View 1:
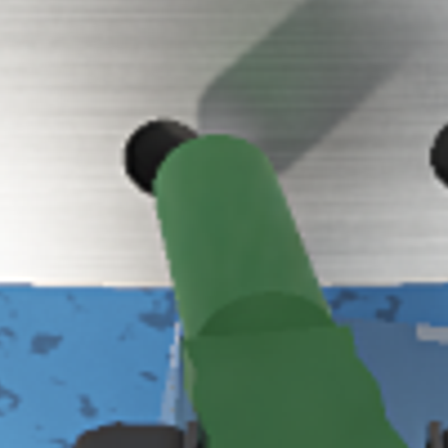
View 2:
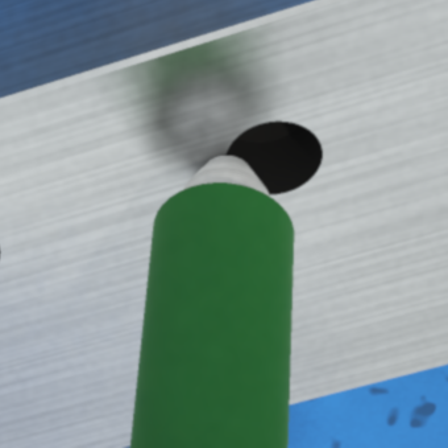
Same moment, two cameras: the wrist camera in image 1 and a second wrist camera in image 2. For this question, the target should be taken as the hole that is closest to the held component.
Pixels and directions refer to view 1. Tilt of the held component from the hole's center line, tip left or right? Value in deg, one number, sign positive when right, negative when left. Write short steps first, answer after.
Tip at x=208, y=165
30 mm back along its center line: x=257, y=327
If it were straight, that would be at x=189, y=320
The difference has a component of 69.3 px right
At about 15.56 px/mm, that's 69.3 / 15.56 = 4.5 mm
Its back end leans asin(4.5 / 30) = 9° that way, so its tip points left
Answer: -9
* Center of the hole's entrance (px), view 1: x=165, y=160
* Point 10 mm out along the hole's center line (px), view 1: x=156, y=201
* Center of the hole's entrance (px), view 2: x=273, y=159
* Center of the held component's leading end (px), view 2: x=227, y=173
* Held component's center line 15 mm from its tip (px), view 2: x=217, y=325
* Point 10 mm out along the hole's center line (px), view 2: x=292, y=252
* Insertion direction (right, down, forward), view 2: [-0.06, -0.62, 0.78]
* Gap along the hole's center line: 0.4 mm
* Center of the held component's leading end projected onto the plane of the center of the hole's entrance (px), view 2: x=226, y=169
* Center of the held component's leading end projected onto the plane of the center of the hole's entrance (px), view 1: x=208, y=163
